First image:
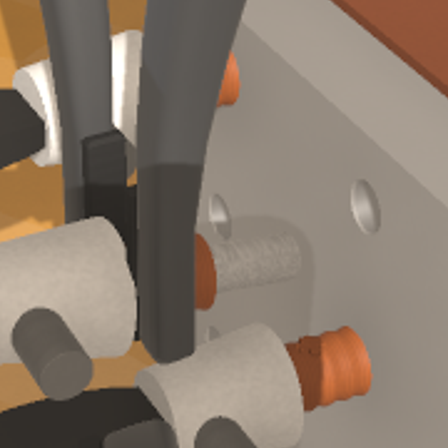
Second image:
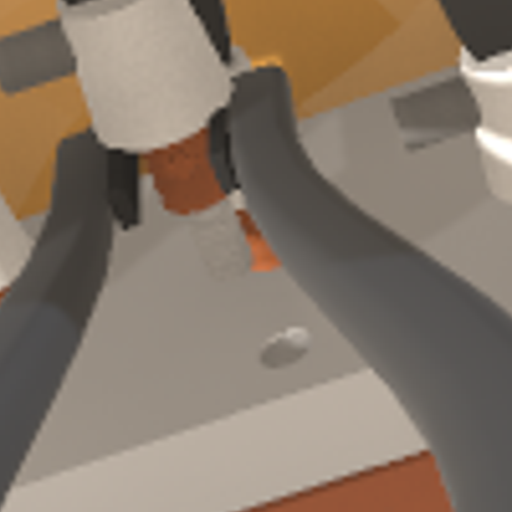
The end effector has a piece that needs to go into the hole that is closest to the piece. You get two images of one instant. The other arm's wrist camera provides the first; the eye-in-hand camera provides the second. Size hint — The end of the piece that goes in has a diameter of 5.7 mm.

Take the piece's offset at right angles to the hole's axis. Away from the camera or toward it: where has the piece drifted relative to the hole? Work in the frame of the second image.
Away from it
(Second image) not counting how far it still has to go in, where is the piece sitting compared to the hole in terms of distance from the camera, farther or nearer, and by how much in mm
farther, 2.7 mm
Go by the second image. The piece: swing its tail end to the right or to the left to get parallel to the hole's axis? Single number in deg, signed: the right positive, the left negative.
-0.6
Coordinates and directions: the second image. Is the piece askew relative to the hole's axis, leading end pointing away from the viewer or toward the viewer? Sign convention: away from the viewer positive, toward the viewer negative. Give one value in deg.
5.8
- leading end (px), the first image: (289, 256)
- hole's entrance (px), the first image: (365, 207)
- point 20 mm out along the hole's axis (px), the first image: (218, 247)
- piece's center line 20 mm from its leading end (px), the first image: (136, 281)
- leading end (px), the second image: (232, 267)
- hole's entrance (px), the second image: (285, 348)
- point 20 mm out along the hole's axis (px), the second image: (226, 212)
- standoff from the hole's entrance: 11.6 mm
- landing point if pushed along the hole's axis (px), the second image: (266, 344)
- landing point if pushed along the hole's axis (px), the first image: (374, 233)
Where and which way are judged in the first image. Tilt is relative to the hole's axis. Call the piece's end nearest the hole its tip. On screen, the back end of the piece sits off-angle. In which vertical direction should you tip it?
Down
